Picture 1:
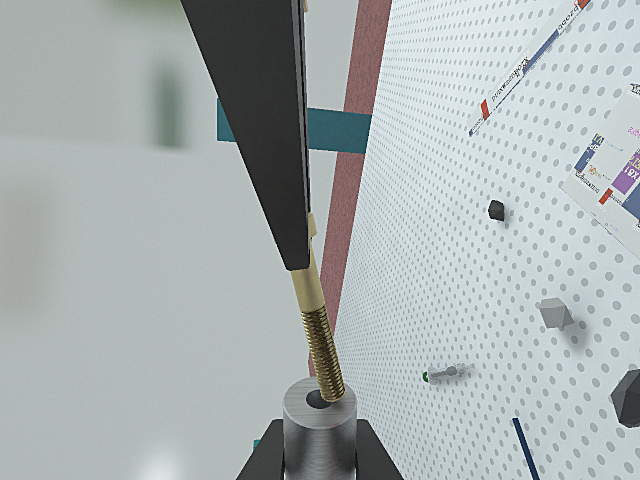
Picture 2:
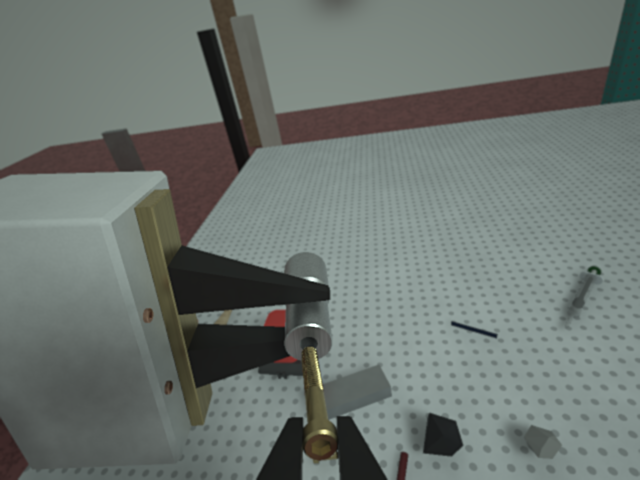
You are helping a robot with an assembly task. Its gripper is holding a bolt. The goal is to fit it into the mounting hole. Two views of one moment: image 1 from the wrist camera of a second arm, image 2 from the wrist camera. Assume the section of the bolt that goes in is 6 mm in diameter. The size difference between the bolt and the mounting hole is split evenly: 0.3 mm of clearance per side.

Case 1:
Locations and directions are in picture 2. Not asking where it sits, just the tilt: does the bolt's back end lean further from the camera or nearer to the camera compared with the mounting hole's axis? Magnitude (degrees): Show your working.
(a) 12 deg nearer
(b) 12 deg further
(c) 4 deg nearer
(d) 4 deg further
Leading end at (309, 353)
30 mm back along its center line: (316, 410)
If it were straight, that would be at (312, 427)
The difference has a component of 14.8 px nearer to the camera
At about 2.33 px/mm, that's 14.8 / 2.33 = 6.4 mm
Its back end leans asin(6.4 / 30) = 12° that way, so its leading end points further from the camera
=> a
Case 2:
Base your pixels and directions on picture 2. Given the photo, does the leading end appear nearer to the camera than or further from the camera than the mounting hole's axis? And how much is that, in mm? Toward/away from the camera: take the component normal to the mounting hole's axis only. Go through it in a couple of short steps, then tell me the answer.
Picture 2: leading end at (309, 353), mounting hole at (308, 343)
Picture 1: leading end at (333, 393), mounting hole at (319, 398)
Let g be the gap along the axis, d the offset away from picture 2's camera, and s the offset to the right in picture 2
s ≈ 0.0 mm
In picture 2 it looks 3.3 mm out along the axis: 0.67 g + 0.74 d = 3.3
In picture 1 it looks 3.2 mm across the axis (right is positive): 1.0 d = 3.2
Solving: g = 1.4 mm, d = 3.2 mm
=> 3.2 mm further
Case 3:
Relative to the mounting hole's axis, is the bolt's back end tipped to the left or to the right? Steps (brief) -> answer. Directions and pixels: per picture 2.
Leading end at (309, 353)
30 mm back along its center line: (316, 410)
If it were straight, that would be at (312, 427)
The difference has a component of 4.6 px to the right
At about 3.45 px/mm, that's 4.6 / 3.45 = 1.3 mm
Its back end leans asin(1.3 / 30) = 2° that way, so its leading end points to the left
=> right
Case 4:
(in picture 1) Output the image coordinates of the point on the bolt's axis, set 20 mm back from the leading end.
(315, 317)
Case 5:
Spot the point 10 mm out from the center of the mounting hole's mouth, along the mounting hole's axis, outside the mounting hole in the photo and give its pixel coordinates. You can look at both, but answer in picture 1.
(319, 362)
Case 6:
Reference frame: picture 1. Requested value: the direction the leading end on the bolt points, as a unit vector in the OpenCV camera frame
[0.21, 0.95, 0.24]
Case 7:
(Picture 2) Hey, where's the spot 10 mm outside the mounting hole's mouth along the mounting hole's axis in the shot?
(309, 364)
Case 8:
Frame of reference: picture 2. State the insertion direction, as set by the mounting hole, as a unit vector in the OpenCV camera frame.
[-0.06, -0.45, 0.89]
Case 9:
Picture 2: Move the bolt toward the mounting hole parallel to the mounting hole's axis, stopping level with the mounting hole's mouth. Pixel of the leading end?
(309, 350)
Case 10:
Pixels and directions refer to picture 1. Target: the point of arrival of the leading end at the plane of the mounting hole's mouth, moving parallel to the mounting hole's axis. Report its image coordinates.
(333, 398)
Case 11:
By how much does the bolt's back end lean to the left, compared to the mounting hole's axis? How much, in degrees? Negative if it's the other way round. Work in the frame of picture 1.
12
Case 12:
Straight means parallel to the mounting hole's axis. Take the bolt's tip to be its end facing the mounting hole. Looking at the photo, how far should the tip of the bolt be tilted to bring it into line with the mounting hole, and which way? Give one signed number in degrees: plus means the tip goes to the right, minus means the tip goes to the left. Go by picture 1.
-12°
